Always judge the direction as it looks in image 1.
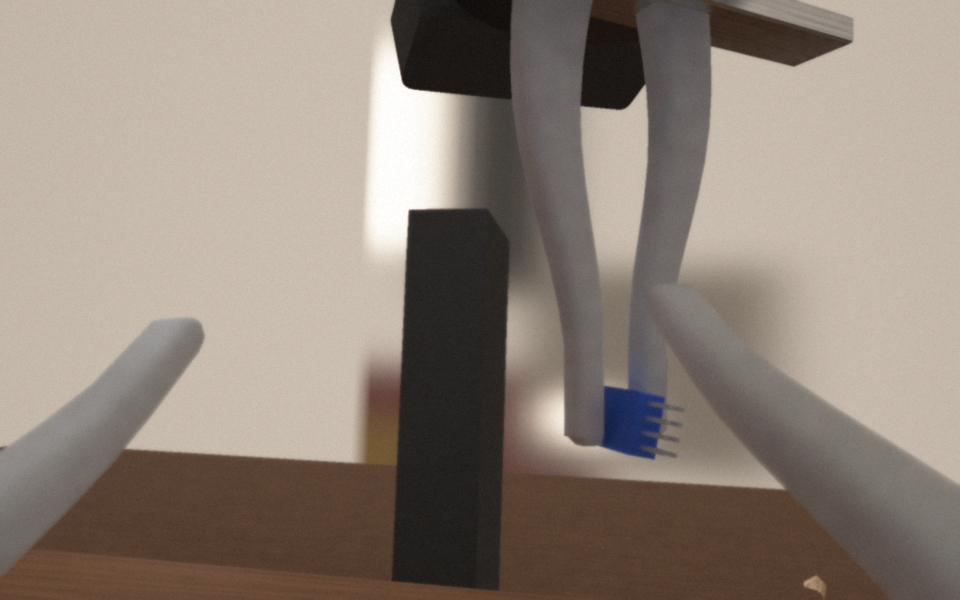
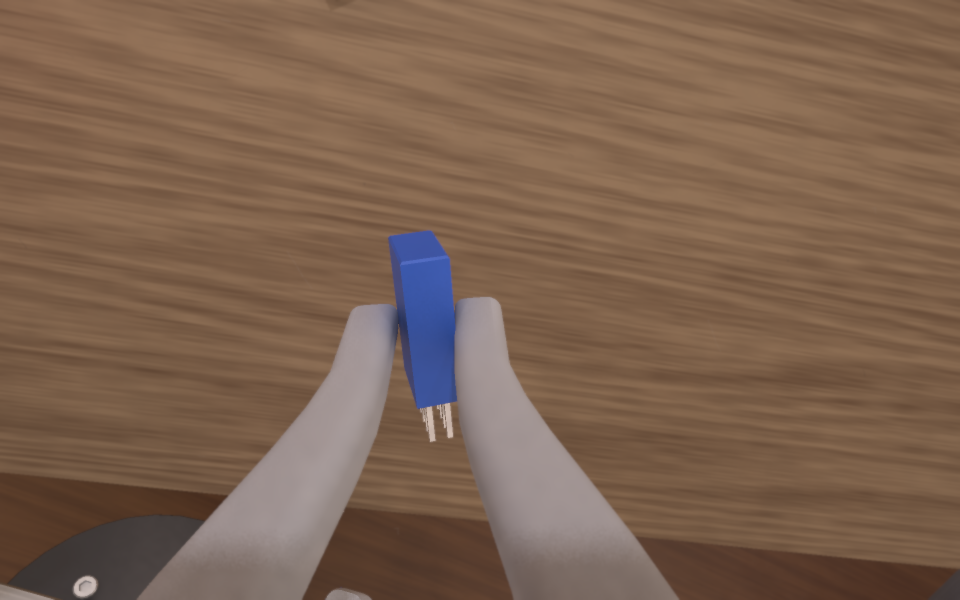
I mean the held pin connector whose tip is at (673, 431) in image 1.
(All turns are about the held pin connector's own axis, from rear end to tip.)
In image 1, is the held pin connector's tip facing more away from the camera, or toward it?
toward
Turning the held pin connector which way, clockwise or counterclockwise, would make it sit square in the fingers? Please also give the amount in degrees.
counterclockwise, 13 degrees
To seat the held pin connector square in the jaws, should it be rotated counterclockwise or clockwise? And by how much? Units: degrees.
counterclockwise, 13 degrees
